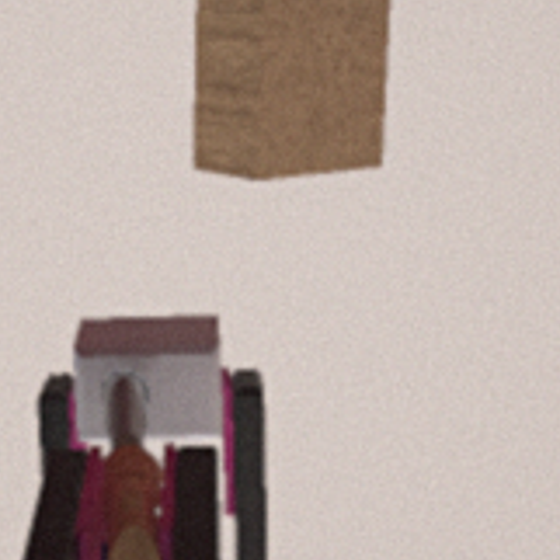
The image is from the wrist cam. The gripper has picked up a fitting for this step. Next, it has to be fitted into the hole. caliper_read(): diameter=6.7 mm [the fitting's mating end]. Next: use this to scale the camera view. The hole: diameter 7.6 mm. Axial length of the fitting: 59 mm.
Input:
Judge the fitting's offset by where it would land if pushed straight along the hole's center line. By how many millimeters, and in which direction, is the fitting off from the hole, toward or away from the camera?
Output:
1.3 mm toward the camera
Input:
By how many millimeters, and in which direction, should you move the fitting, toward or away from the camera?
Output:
1.3 mm away from the camera
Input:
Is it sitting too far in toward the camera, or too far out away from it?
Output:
Too far in toward the camera
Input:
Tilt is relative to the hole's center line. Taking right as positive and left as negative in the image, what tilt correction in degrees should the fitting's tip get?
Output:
5°
